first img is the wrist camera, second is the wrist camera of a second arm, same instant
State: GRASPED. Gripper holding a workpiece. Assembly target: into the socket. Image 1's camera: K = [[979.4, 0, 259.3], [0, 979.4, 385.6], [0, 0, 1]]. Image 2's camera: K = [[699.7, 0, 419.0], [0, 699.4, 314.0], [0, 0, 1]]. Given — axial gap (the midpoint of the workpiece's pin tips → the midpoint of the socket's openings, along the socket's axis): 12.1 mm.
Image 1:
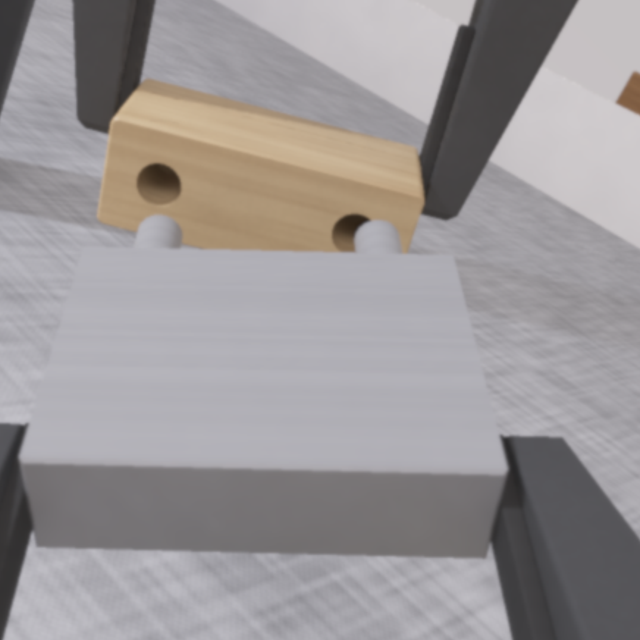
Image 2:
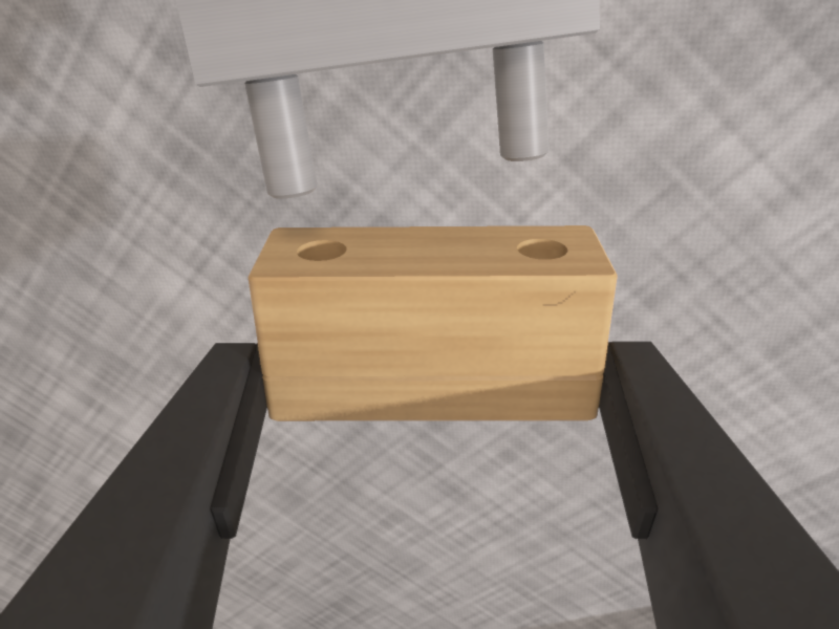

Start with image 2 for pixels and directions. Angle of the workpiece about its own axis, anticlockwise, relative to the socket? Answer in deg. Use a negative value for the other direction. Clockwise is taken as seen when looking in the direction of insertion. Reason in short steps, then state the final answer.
Across its leading end, its midline runs from (269, 197) to (546, 153)
Matched to the socket, that would run from (272, 190) to (554, 158)
So it's rolled about 12° anticlockwise
Final answer: 12
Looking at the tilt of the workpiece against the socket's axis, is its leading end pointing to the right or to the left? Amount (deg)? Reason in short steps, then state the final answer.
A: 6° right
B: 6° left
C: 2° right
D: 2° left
Leading end at (411, 174)
20 mm back along its center line: (392, 20)
If it were straight, that would be at (408, 20)
The difference has a component of 16.6 px to the left
At about 7.87 px/mm, that's 16.6 / 7.87 = 2.1 mm
Its tail end leans asin(2.1 / 20) = 6° that way, so its leading end points to the right
Final answer: A
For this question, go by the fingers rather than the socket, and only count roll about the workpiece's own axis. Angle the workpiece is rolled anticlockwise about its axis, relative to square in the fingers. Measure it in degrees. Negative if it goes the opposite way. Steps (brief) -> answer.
Across its leading end, its midline runs from (269, 197) to (546, 153)
Square in the fingers, that would run from (269, 197) to (546, 153)
So it's rolled about 0°
Final answer: 0
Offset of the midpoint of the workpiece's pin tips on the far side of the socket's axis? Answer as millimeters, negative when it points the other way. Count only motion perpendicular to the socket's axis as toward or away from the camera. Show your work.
Image 2: leading end at (411, 174), socket at (431, 249)
Image 1: leading end at (268, 235), socket at (256, 210)
Let g be the gap along the axis, d the offset away from image 2's camera, and s the offset to the right in image 2
s ≈ -2.8 mm
In image 2 it looks 10.4 mm out along the axis: 0.91 g + 0.41 d + 0.01 s = 10.4
In image 1 it looks 3.1 mm out along the axis: 0.37 g + 0.93 d + 0.04 s = 3.1
Solving: g = 12.1 mm, d = -1.3 mm
Final answer: -1.3
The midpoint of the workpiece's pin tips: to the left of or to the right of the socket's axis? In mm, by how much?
left, 2.8 mm
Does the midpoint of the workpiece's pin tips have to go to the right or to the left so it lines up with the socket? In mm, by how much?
right, 2.8 mm
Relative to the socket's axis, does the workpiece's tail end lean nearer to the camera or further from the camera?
further
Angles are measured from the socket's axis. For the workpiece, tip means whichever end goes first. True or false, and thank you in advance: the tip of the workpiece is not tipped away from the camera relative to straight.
True
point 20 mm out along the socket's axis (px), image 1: (243, 260)
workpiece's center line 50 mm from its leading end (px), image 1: (263, 460)
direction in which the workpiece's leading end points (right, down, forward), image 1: [0.02, -0.63, 0.78]
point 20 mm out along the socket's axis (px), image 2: (431, 114)
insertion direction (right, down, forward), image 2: [0.01, 0.87, 0.49]
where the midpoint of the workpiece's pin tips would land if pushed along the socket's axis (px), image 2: (412, 253)
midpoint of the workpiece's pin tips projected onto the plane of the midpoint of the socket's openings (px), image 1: (275, 206)
